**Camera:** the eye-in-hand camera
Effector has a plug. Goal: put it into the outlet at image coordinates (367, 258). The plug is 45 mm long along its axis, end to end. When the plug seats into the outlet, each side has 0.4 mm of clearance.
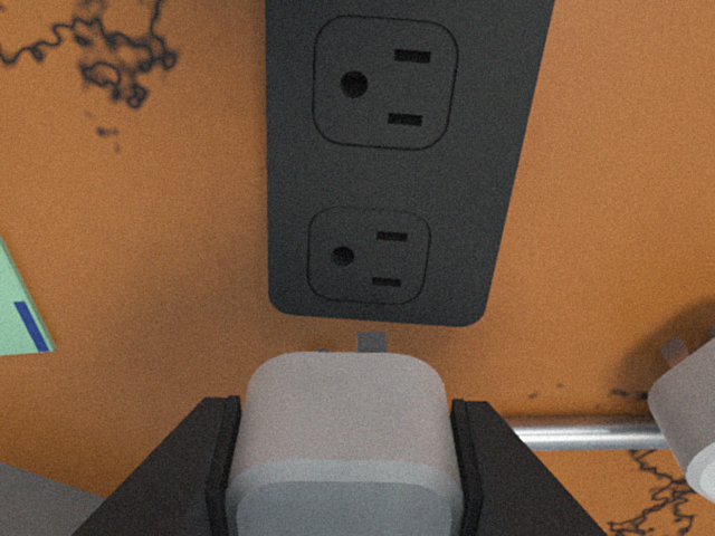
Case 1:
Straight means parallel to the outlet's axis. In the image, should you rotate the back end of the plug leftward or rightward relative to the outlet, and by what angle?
Leftward, 2°
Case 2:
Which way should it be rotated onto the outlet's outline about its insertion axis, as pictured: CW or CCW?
CW
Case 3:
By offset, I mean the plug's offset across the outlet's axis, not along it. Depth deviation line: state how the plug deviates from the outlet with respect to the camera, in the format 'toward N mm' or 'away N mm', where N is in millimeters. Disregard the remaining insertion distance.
away 14 mm
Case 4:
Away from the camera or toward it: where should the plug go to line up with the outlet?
Toward it
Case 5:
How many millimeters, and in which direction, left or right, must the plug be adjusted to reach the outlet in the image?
4 mm, right
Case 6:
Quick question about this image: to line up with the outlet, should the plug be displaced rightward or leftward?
It should be displaced rightward.
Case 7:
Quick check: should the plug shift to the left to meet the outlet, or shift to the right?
It should shift to the right.
